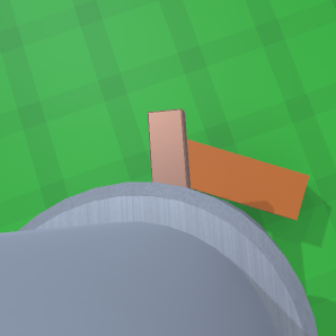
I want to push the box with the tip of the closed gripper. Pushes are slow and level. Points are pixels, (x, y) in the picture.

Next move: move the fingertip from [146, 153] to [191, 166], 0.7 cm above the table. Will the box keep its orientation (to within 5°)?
Yes
